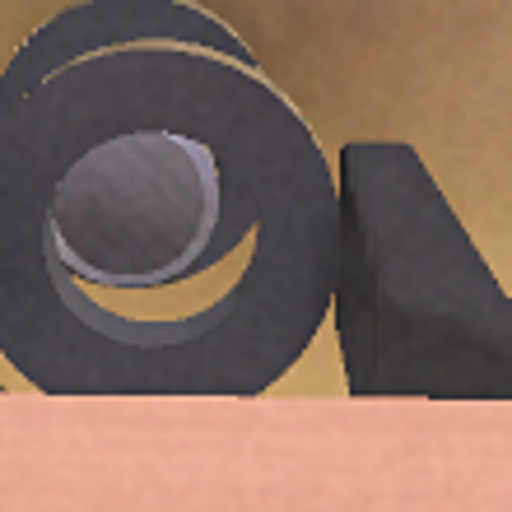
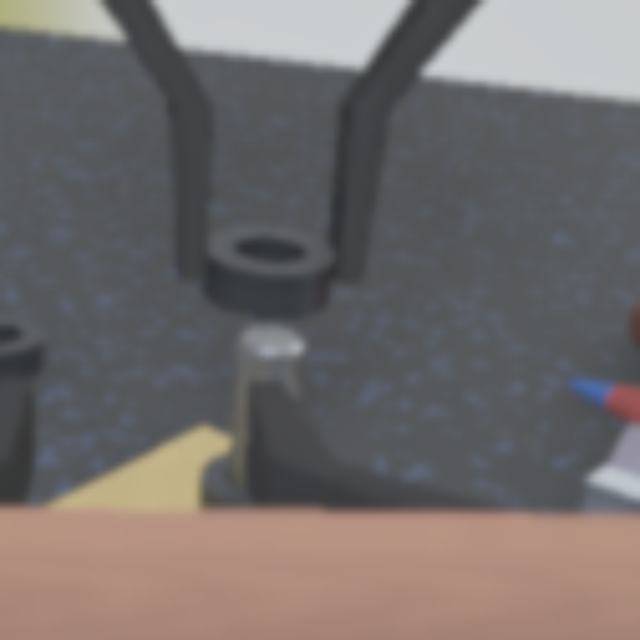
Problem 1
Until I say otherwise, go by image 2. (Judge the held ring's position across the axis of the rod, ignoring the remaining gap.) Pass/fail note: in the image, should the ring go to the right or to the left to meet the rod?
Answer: To the right
